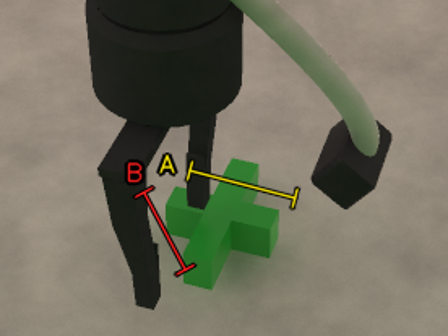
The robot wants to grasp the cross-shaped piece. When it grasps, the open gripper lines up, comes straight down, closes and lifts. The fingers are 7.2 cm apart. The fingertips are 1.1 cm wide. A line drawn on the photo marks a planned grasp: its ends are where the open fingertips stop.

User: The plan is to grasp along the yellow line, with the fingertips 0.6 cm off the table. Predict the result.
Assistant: It's held firmly, and lifts cleanly.
